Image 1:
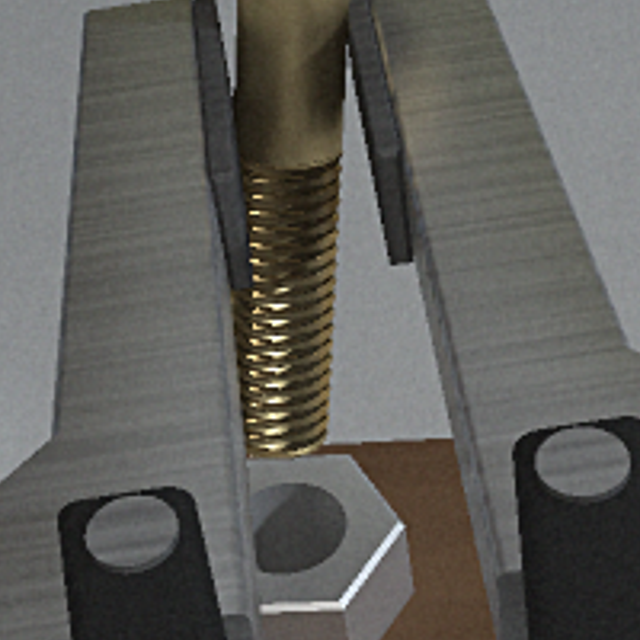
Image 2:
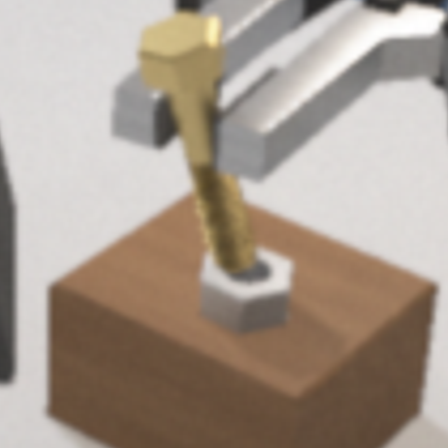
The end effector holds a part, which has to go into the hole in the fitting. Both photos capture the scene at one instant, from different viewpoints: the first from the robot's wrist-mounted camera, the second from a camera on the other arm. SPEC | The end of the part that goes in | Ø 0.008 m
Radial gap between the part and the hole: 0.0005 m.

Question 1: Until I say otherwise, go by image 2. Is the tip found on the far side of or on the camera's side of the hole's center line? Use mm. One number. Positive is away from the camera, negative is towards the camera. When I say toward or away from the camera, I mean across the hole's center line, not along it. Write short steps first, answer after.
Image 2: tip at (235, 258), hole at (247, 270)
Image 1: tip at (275, 433), hole at (287, 527)
Let g be the gap along the axis, d the offset away from image 2's camera, and s the offset to the right in image 2
s ≈ -2.2 mm
In image 2 it looks 1.8 mm out along the axis: 0.83 g + 0.55 d = 1.8
In image 1 it looks 6.9 mm out along the axis: 0.68 g - 0.68 d - 0.27 s = 6.9
Solving: g = 5.0 mm, d = -4.3 mm
So: -4.3
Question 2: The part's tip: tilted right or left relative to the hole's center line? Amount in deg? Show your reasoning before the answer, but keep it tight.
Tip at (235, 258)
30 mm back along its center line: (198, 117)
If it were straight, that would be at (247, 104)
The difference has a component of 47.2 px left
At about 6.18 px/mm, that's 47.2 / 6.18 = 7.6 mm
Its rear end leans asin(7.6 / 30) = 15° that way, so its tip points right
So: 15 degrees right
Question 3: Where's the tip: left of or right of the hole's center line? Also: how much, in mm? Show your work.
Tip at (235, 258), hole at (247, 270)
Gap along the axis ≈ 5.0 mm
Pushed straight in, it lands at (234, 282)
Its miss has a component of 12.7 px left
Scale that way ≈ 5.81 px/mm
Offset = 12.7 / 5.81 = 2.2 mm
So: 2.2 mm left
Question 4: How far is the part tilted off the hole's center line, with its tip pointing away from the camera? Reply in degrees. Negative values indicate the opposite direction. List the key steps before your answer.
If it were straight, the part would be seen about 57° from end-on
It's seen about 51° from end-on
Its rear end leans 57 - 51 = 6° towards the camera, so its tip points away from the camera
So: 6
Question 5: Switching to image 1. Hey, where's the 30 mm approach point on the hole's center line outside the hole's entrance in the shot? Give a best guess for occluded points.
(229, 213)
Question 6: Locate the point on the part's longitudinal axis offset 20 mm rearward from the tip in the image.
(285, 189)
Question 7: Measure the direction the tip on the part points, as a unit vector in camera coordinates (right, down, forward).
[-0.03, 0.94, 0.35]
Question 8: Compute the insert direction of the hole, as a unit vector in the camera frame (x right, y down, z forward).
[0.14, 0.82, 0.55]
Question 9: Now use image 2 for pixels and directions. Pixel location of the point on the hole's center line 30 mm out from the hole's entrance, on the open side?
(259, 119)
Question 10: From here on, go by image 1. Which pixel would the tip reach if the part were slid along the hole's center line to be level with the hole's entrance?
(284, 480)
